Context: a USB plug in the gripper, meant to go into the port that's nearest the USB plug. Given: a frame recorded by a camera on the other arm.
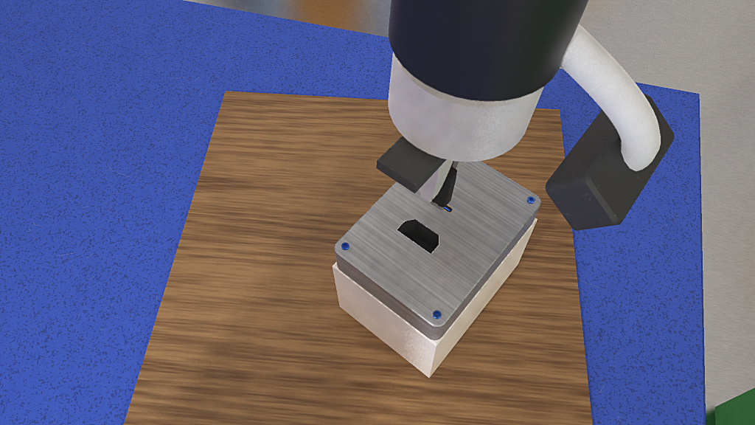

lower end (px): [436, 205]
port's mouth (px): [445, 206]
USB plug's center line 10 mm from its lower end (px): [439, 194]
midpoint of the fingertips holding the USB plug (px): [438, 185]
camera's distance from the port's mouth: 30.9 cm
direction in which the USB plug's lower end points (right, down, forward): [-0.03, 0.54, 0.84]
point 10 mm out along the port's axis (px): [446, 196]
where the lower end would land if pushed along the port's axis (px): [435, 212]

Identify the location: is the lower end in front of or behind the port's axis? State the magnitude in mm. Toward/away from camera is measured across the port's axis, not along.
in front, 4.1 mm

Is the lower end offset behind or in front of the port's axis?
in front

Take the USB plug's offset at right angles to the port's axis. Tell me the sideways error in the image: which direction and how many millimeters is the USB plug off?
Left, 4.4 mm

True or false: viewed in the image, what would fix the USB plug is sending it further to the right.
True

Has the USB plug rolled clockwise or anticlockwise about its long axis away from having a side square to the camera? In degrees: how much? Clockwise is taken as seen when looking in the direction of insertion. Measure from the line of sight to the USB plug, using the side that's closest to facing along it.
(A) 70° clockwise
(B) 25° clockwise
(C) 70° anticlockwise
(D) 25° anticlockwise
B
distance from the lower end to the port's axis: 6.0 mm
